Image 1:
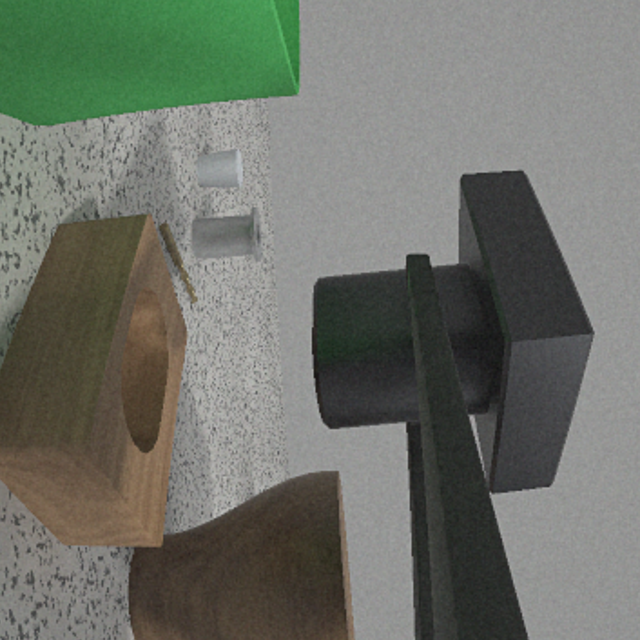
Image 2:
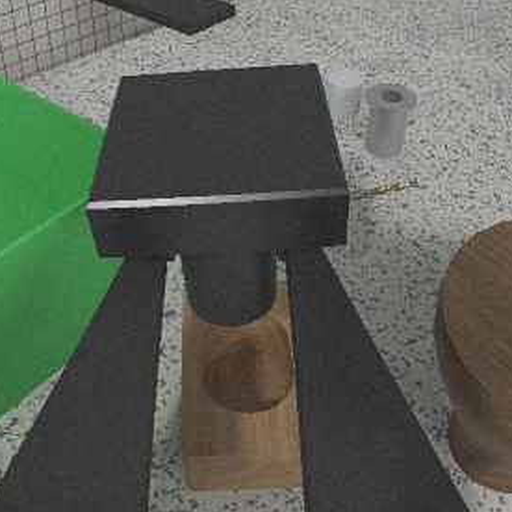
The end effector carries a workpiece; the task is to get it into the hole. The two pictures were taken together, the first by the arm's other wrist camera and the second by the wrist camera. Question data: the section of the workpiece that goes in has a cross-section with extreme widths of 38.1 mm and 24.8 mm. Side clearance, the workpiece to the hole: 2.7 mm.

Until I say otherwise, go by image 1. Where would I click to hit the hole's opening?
(147, 367)

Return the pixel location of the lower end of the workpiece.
(320, 351)

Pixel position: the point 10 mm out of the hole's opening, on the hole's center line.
(185, 365)

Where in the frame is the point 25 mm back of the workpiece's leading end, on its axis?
(428, 340)

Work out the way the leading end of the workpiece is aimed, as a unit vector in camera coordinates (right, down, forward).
[-1.00, 0.10, 0.00]

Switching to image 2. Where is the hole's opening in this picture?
(246, 358)

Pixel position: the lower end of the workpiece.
(232, 276)

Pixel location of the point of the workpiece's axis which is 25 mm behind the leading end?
(225, 211)

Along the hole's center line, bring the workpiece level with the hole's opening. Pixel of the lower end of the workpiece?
(231, 365)

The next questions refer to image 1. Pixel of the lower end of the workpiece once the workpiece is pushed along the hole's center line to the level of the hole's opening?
(139, 362)

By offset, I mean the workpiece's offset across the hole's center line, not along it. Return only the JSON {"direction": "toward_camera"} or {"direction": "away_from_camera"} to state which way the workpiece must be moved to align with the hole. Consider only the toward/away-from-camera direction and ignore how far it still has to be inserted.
{"direction": "away_from_camera"}

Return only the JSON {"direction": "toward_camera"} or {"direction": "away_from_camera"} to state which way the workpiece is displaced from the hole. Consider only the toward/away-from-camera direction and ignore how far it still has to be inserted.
{"direction": "toward_camera"}

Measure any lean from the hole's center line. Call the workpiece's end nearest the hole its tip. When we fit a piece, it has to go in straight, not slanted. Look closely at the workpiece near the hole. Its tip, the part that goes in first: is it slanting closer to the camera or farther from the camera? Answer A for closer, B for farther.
B

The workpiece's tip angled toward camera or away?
away

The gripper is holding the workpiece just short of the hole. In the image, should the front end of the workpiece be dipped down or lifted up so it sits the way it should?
up

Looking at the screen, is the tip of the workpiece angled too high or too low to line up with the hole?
Too low

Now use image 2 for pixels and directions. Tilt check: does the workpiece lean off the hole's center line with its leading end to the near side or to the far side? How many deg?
2° to the far side

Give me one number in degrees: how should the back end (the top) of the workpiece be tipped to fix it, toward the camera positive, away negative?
-2°
